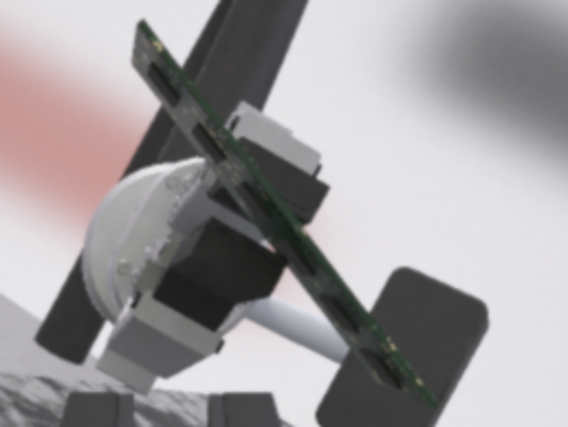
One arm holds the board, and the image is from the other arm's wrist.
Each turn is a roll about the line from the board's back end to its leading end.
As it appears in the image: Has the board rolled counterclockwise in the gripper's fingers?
no

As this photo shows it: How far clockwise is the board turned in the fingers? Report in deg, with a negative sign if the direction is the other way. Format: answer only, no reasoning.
22.4
